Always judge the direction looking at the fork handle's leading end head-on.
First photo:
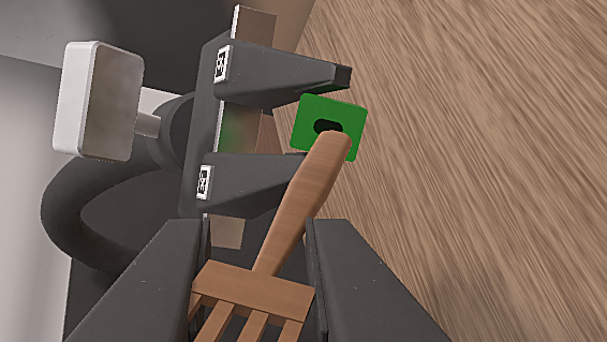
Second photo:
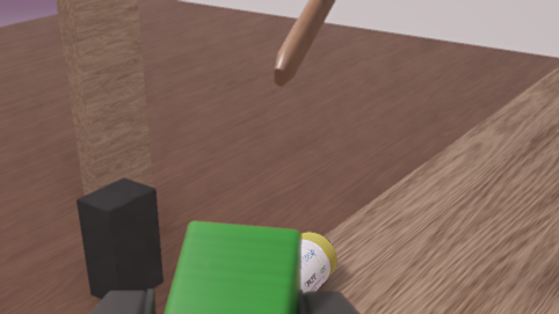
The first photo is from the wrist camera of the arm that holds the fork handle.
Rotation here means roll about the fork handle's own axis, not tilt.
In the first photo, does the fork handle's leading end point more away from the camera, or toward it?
Away
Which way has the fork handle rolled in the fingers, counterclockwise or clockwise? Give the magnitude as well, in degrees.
Counterclockwise, 8.4 deg
